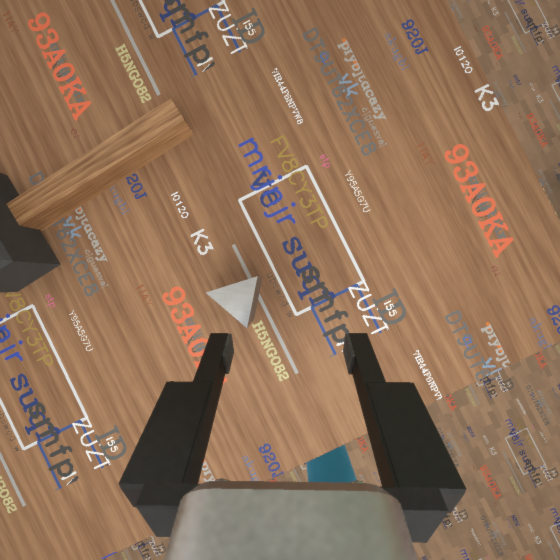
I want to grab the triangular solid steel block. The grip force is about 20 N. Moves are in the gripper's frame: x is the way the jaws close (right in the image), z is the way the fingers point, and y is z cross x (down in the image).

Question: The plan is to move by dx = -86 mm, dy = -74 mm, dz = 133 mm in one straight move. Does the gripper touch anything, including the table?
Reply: No.

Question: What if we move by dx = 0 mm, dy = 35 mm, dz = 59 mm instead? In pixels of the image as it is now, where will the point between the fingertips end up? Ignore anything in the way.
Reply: [288, 322]

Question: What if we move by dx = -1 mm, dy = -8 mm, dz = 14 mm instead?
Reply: [285, 314]

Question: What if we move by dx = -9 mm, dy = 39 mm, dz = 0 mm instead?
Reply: [273, 389]

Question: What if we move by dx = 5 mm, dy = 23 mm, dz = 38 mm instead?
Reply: [295, 328]

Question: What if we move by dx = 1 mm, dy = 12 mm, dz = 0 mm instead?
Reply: [290, 358]

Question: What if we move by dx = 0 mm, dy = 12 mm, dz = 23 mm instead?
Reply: [288, 330]

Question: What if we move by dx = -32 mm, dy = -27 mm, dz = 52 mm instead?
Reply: [239, 256]

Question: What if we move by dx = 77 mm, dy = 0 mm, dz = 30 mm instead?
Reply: [410, 308]
